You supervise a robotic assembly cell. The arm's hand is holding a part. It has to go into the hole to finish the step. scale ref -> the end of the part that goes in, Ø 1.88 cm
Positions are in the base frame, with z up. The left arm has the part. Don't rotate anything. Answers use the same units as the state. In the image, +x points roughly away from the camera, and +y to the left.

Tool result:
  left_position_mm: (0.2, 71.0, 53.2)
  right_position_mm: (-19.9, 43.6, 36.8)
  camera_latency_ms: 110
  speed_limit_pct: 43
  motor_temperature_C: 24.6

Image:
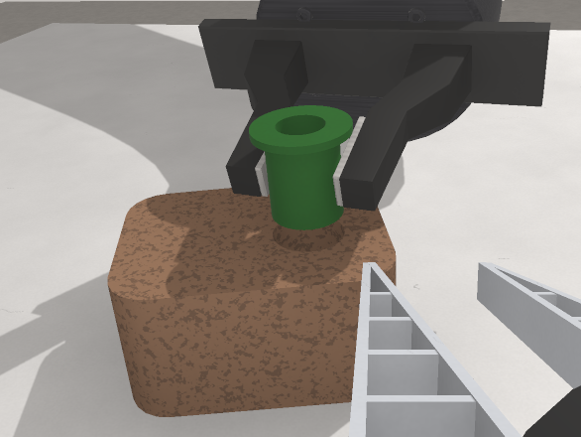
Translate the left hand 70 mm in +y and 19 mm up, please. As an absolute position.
(0.2, 141.0, 72.2)
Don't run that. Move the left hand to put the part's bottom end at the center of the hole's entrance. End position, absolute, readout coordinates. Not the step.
(0.3, 71.1, 46.7)
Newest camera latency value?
110 ms
